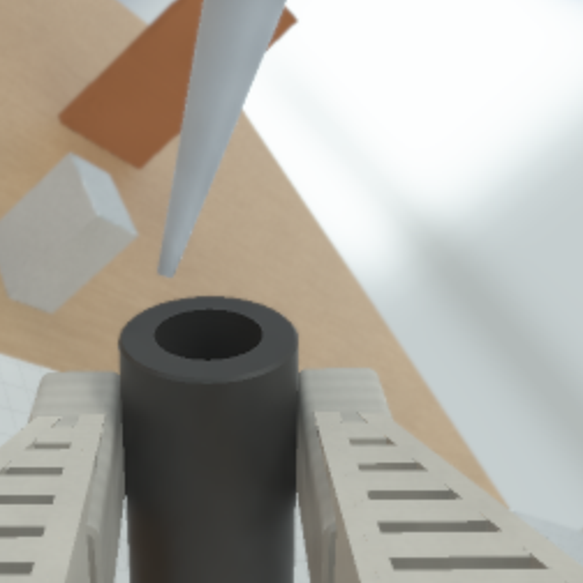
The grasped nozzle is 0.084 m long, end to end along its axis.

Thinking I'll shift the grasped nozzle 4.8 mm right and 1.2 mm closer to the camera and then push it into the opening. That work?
Not yet. Swing the grasped nozzle's rear end 17 degrees left and 15 degrees closer to the camera, pivoting on its tip. Then make that move, and slide it straight in.
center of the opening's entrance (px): (208, 333)
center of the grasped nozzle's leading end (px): (165, 275)
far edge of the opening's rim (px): (206, 309)
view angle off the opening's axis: 62 degrees
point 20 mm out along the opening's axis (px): (206, 165)
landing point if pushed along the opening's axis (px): (166, 329)
